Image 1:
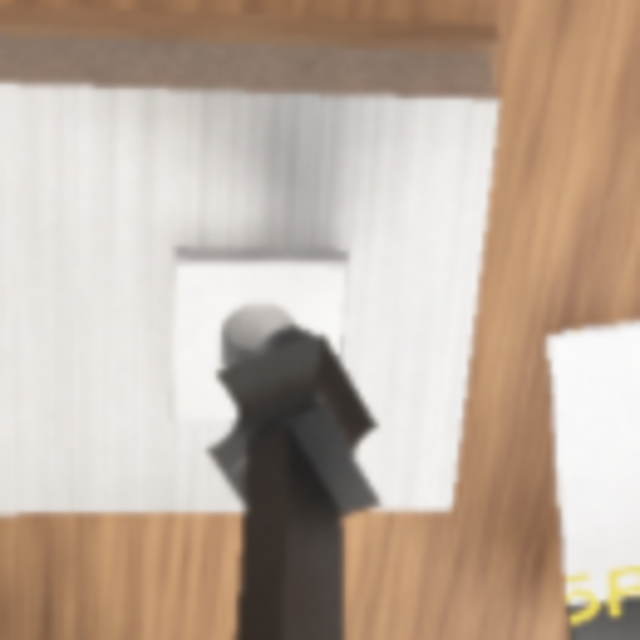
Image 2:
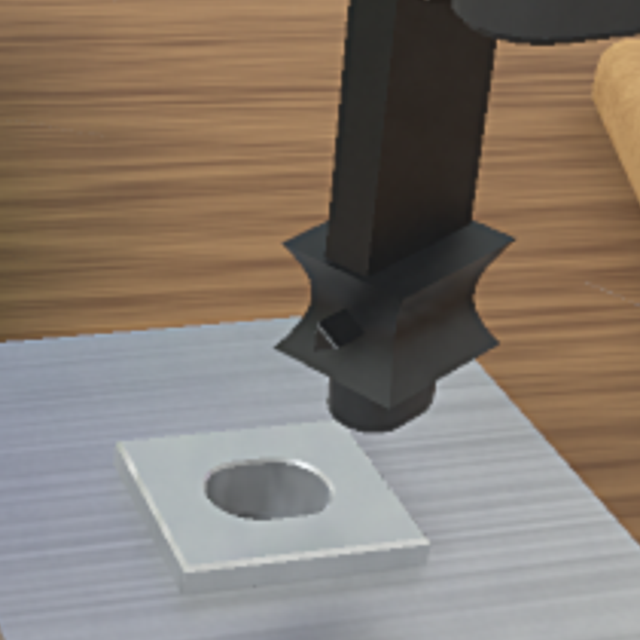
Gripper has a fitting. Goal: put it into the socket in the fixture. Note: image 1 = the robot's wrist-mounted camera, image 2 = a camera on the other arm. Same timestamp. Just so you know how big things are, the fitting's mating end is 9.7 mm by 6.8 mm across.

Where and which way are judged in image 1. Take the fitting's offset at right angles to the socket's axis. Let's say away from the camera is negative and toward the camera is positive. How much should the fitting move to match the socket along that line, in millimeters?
-6.7 mm

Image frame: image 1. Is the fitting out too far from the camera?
No

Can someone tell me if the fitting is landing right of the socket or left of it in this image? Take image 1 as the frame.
It's landing right of it.

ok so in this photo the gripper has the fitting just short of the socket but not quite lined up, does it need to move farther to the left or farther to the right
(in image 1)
farther to the left

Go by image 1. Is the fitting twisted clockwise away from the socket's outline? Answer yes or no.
No

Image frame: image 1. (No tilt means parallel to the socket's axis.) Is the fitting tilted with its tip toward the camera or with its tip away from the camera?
It's tilted 4° with its tip toward the camera.

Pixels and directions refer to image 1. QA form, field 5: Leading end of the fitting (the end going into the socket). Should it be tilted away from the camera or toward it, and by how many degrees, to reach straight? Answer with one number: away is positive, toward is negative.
4°

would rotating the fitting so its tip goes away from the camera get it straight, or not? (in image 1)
yes
